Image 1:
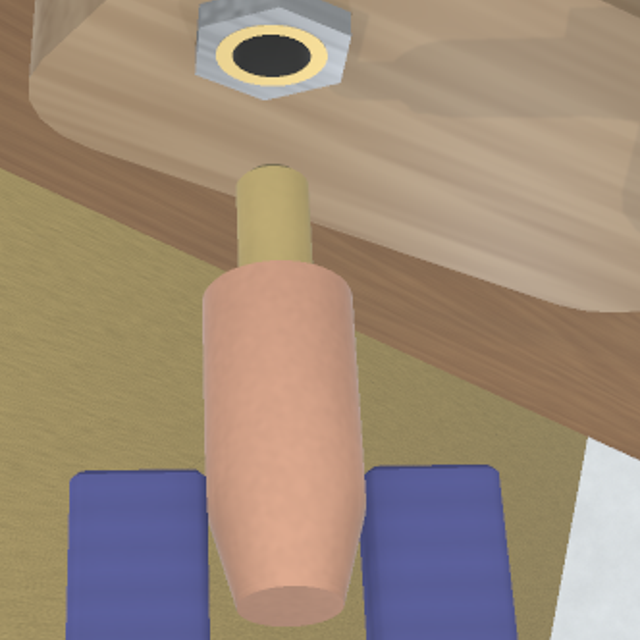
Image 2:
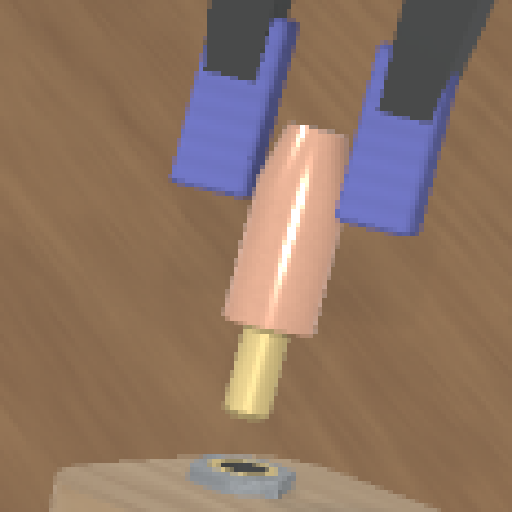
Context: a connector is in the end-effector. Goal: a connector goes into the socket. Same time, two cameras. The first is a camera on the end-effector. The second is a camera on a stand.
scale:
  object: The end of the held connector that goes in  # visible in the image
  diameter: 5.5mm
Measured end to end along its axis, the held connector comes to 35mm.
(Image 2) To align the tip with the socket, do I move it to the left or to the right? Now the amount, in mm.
0.9 mm right
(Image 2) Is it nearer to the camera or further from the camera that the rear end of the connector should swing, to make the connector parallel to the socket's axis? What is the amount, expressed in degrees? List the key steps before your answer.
If it were straight, the connector would be seen about 78° from end-on
It's seen about 85° from end-on
Its rear end leans 85 - 78 = 7° further from the camera, so its tip points nearer to the camera
Answer: 7 degrees nearer
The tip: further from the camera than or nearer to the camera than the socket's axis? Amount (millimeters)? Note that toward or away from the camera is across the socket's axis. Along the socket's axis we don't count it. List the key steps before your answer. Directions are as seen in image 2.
Image 2: tip at [244, 417], socket at [243, 467]
Image 1: tip at [271, 178], socket at [271, 55]
Let g be the gap along the axis, d the offset away from image 2's camera, and s the offset to the right in image 2
s ≈ -0.9 mm
In image 2 it looks 5.8 mm out along the axis: 0.98 g + 0.22 d = 5.8
In image 1 it looks 9.2 mm out along the axis: 0.84 g - 0.53 d - 0.1 s = 9.2
Solving: g = 7.2 mm, d = -5.8 mm
Answer: 5.8 mm nearer
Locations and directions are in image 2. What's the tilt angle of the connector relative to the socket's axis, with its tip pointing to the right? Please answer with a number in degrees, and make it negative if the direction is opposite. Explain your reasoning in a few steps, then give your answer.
Tip at [244, 417]
30 mm back along its center line: [308, 167]
If it were straight, that would be at [290, 168]
The difference has a component of 18.0 px to the right
At about 8.62 px/mm, that's 18.0 / 8.62 = 2.1 mm
Its rear end leans asin(2.1 / 30) = 4° that way, so its tip points to the left
Answer: -4
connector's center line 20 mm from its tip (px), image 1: [281, 410]
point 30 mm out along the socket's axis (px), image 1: [266, 435]
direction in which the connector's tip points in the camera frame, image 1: [-0.03, -0.86, 0.51]
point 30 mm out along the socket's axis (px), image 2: [288, 220]
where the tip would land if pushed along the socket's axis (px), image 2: [233, 477]
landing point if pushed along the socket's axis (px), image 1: [273, 96]
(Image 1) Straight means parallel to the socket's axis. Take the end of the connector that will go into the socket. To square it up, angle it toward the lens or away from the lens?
Toward the lens
